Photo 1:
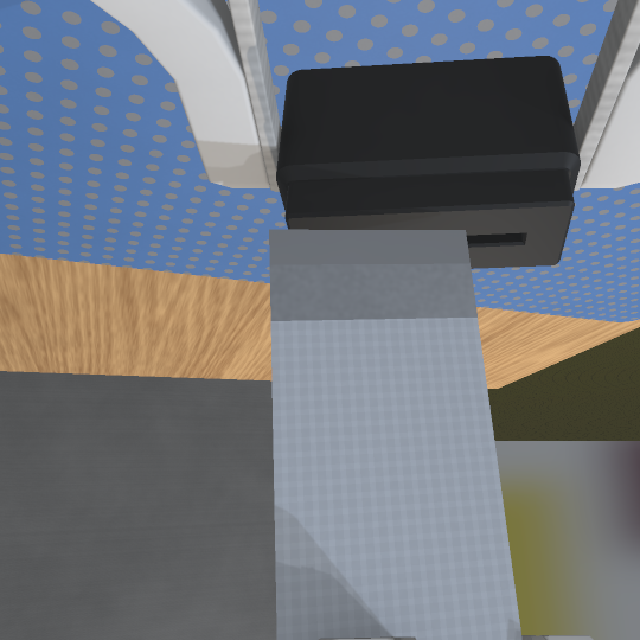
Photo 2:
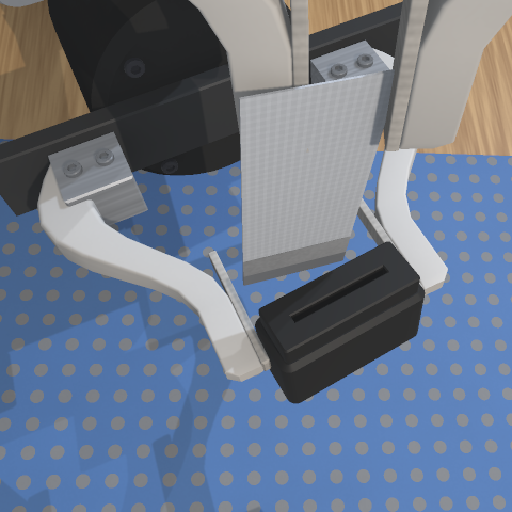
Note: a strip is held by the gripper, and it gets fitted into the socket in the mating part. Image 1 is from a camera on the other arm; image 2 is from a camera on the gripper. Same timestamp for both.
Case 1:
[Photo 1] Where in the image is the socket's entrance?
(428, 243)

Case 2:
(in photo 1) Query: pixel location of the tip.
(369, 231)

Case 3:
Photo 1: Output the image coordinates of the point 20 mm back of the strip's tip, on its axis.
(384, 418)

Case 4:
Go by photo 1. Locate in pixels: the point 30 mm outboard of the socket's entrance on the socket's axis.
(439, 499)

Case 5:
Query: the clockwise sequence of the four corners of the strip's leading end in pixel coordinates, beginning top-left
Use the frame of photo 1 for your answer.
(272, 229), (462, 230), (461, 232), (272, 232)

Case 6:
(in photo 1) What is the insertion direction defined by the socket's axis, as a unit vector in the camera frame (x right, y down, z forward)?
[0.00, -0.85, 0.52]

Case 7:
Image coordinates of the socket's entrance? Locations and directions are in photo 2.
(339, 293)

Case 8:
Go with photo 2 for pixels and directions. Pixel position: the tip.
(293, 271)

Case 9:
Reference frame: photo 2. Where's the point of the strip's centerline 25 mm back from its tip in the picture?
(304, 204)

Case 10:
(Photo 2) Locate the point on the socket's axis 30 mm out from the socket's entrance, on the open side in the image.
(335, 194)

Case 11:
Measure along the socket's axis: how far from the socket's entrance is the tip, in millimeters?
3.7 mm

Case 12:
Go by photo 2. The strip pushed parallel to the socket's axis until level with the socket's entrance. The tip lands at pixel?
(295, 281)

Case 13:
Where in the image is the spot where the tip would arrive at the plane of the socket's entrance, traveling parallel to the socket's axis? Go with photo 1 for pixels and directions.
(369, 204)

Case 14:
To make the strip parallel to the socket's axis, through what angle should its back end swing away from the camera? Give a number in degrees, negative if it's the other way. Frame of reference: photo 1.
-11

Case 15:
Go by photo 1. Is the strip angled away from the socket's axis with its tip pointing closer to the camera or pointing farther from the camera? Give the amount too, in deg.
11° closer

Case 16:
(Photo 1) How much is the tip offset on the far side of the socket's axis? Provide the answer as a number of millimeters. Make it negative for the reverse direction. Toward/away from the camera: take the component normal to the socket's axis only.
-7.0

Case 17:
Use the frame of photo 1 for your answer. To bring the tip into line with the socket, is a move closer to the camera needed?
no

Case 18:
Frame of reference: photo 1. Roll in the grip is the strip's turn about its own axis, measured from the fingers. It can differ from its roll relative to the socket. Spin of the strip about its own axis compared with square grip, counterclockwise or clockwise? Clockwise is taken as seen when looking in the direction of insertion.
counterclockwise

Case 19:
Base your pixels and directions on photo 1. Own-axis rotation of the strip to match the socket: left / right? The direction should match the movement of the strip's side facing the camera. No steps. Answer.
left

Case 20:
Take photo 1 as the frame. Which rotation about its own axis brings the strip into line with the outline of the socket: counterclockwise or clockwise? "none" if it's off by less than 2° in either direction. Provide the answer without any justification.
counterclockwise

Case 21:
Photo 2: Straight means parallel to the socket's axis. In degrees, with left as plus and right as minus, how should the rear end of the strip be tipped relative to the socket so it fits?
+8°

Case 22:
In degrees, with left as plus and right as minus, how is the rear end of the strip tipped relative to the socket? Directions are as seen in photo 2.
-8°
